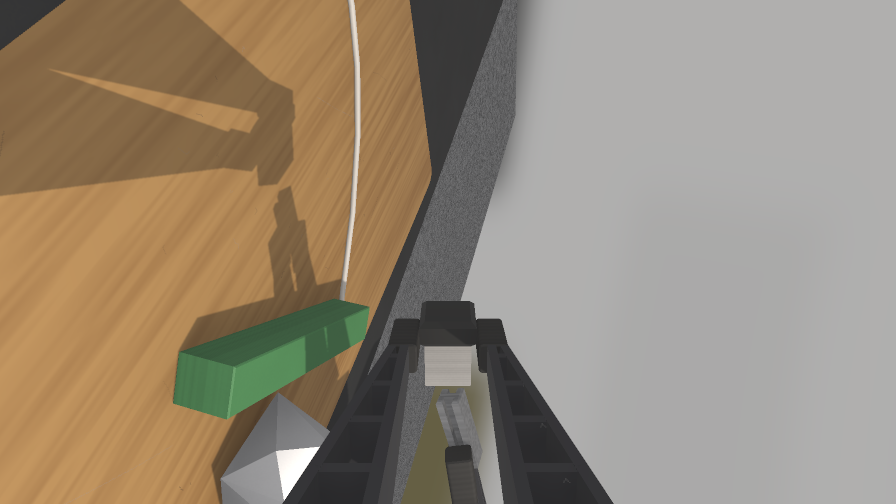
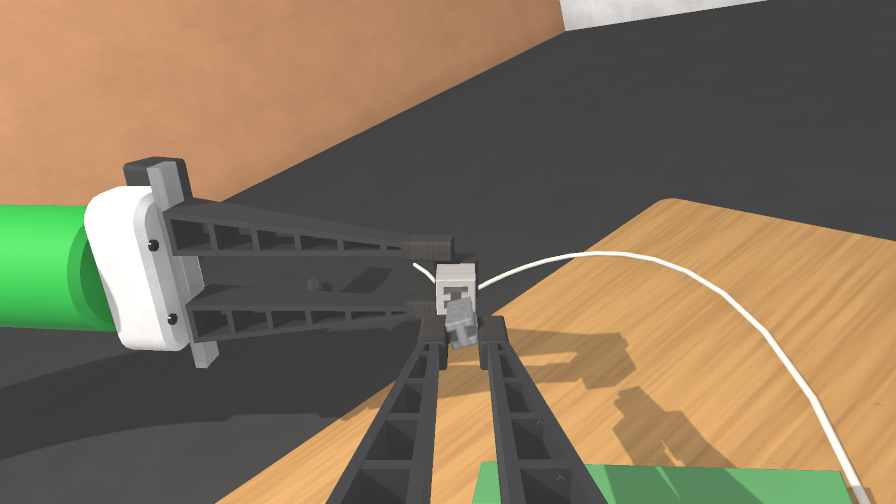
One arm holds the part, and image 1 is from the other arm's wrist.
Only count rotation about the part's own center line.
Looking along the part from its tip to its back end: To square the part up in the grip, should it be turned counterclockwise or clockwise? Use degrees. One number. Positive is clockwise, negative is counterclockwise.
-16
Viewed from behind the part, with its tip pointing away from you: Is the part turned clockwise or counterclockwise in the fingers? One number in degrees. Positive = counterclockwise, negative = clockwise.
16
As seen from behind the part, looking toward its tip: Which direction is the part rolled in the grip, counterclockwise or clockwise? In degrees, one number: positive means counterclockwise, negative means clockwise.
16
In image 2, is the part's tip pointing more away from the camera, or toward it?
away
